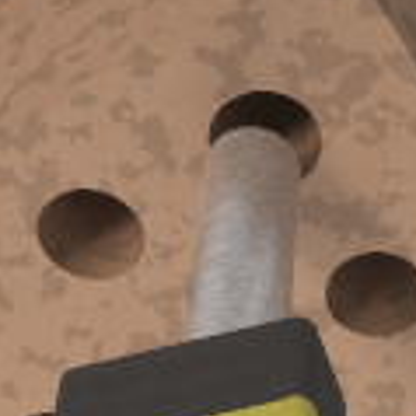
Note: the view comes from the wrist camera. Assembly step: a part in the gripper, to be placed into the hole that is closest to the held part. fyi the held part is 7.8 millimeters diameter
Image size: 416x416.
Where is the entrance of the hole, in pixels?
(265, 141)

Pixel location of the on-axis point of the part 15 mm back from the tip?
(243, 269)

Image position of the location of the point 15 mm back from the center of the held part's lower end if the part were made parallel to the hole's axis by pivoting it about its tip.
(243, 269)

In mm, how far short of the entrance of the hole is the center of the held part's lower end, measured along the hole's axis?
2.1 mm

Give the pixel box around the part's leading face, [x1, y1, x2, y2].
[220, 132, 286, 189]

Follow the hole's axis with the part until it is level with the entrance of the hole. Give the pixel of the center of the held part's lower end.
(255, 147)

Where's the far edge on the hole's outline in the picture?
(260, 190)

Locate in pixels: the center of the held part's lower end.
(253, 161)

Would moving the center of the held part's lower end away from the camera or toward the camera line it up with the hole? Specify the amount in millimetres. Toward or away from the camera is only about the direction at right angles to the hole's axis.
0.7 mm toward

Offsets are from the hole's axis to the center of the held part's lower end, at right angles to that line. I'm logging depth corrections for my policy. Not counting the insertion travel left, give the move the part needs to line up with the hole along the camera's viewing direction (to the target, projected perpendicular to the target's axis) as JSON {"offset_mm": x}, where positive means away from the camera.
{"offset_mm": -0.7}

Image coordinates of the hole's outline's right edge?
(321, 148)

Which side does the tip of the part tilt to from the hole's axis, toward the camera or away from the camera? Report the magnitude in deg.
0°

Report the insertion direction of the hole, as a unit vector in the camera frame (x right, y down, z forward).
[0.00, -0.73, 0.68]
